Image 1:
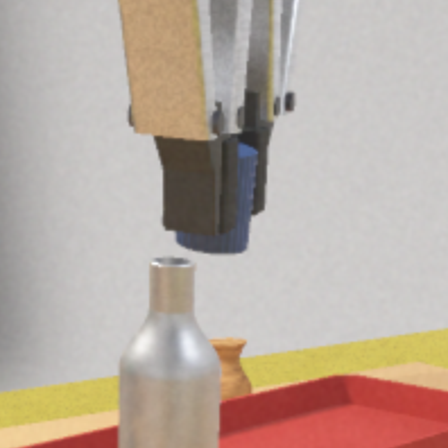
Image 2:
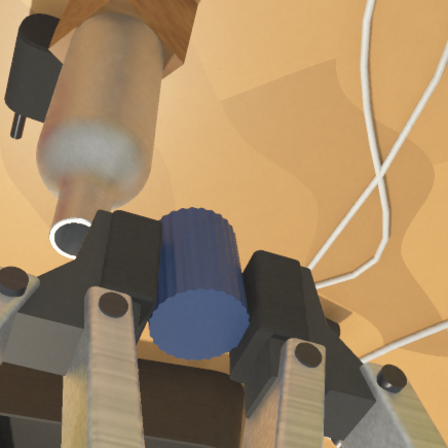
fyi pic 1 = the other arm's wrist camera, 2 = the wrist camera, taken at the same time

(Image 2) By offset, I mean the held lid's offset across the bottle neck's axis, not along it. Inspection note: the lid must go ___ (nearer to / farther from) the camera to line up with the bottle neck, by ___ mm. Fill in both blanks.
Farther from, 11.9 mm
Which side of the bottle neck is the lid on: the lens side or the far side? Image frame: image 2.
the lens side
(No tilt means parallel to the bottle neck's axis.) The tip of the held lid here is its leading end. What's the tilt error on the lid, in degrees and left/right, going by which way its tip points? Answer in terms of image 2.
5° left
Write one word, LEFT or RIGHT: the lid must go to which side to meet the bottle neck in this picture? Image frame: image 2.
LEFT
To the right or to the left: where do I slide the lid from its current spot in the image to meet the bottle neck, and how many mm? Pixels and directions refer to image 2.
To the left, 22.5 mm
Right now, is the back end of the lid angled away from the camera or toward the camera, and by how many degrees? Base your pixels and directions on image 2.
Toward the camera, 3 degrees
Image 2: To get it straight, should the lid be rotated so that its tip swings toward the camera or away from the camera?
Toward the camera
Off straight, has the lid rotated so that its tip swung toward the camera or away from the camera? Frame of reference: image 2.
Away from the camera
